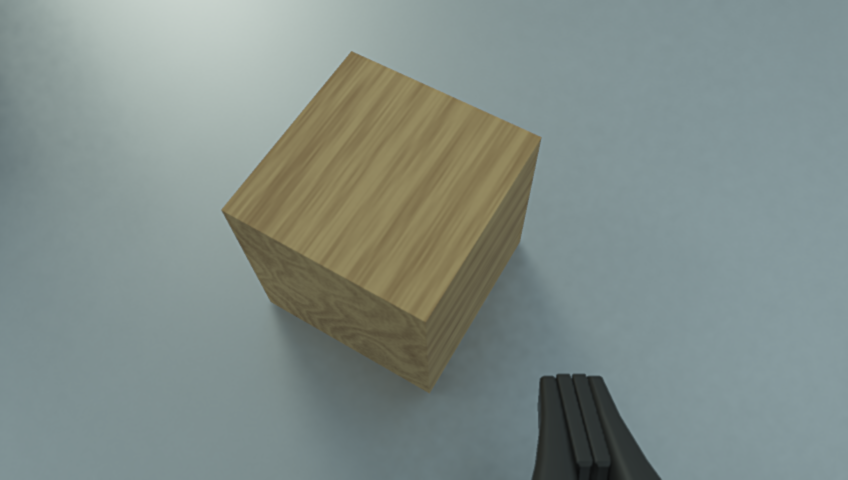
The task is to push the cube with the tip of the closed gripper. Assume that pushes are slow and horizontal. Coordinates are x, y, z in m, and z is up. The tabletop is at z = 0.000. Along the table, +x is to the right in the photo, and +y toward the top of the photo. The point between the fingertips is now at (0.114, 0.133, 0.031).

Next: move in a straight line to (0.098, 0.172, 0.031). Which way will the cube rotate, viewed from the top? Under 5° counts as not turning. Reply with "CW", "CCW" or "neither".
CCW

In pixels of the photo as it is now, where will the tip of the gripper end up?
(459, 183)

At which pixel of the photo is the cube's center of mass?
(391, 228)

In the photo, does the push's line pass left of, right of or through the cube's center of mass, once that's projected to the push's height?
Right of it

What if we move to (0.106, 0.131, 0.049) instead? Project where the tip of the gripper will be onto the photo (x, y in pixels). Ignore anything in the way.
(526, 362)
